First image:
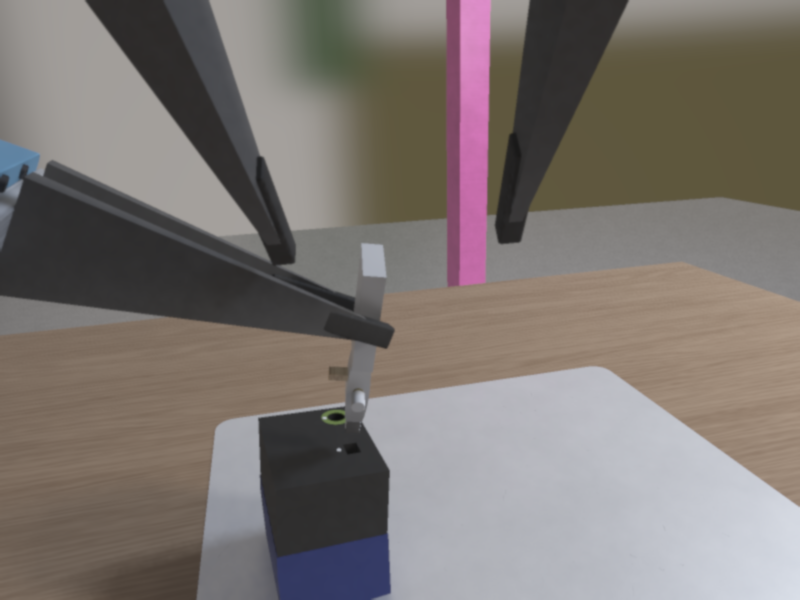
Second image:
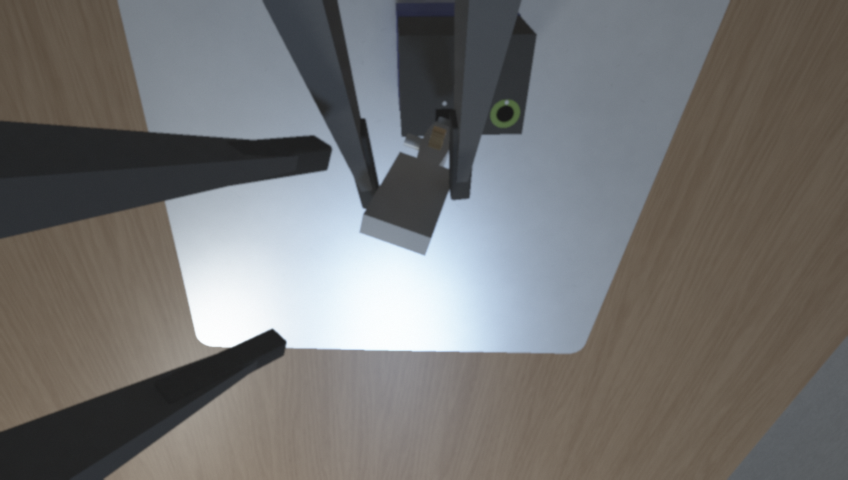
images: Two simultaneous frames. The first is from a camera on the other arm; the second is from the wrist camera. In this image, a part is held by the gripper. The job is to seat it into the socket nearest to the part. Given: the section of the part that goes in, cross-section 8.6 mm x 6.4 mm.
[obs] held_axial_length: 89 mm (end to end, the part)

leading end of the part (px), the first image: (352, 426)
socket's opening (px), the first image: (351, 448)
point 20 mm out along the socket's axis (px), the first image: (352, 409)
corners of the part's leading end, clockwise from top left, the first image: (345, 419), (358, 420), (358, 433), (345, 432)
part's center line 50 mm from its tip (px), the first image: (363, 341)
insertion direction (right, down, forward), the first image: [-0.04, 0.96, 0.29]
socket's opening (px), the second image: (444, 115)
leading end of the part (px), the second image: (446, 125)
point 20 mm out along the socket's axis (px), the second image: (448, 132)
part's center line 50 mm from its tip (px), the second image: (421, 177)
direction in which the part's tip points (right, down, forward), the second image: [0.23, -0.61, 0.76]
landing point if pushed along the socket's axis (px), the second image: (444, 115)
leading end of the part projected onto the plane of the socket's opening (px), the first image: (351, 448)
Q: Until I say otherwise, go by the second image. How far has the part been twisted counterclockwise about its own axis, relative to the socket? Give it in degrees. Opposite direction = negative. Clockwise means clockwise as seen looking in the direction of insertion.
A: -14
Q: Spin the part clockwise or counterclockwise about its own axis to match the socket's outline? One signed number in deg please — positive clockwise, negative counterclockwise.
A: -14
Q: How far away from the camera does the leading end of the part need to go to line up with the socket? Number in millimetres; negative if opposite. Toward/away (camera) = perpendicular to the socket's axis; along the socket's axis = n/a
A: 0
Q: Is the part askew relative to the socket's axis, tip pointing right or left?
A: right
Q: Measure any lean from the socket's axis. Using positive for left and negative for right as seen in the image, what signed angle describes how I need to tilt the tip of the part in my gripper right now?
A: 17°
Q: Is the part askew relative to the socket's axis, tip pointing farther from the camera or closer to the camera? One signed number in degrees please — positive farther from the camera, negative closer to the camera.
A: 4
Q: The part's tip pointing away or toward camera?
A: away
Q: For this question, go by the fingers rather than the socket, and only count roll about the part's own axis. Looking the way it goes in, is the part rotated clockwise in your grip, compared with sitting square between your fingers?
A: Yes
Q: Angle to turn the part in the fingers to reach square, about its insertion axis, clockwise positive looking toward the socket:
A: -18°
